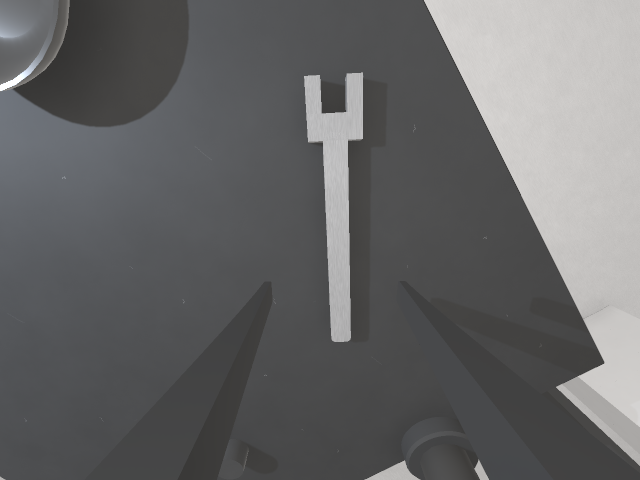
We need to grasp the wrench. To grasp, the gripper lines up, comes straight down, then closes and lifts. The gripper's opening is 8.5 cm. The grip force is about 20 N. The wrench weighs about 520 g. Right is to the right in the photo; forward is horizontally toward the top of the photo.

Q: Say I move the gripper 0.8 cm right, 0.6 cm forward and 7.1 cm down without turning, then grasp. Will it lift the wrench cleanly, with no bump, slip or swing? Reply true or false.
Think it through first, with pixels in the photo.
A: Open fingertips: (293, 248) and (382, 248)
Their height above the table: 0.5 cm
Way in: clear.
The fingers overlap it by 0.7 cm from their tips.
Width at the pads: 2.0 cm
Once gripped, the pads press on it head-on.
Weight: about 520 g
Center of mass: (337, 215), 3.1 cm horizontally from the middle of where it's gripped
The pads can hold that.
Answer: true

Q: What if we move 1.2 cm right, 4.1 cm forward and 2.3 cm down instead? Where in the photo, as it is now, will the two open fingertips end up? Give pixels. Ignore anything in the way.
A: (290, 224) and (409, 223)

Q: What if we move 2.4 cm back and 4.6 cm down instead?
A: (283, 289) and (378, 288)

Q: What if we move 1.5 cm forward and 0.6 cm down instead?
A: (272, 266) and (396, 266)

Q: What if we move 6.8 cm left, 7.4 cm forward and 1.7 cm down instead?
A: (166, 177) and (295, 176)

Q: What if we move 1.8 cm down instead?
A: (276, 279) and (389, 278)

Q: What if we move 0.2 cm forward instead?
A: (271, 288) and (397, 288)

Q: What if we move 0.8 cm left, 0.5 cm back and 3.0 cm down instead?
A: (268, 278) and (374, 278)
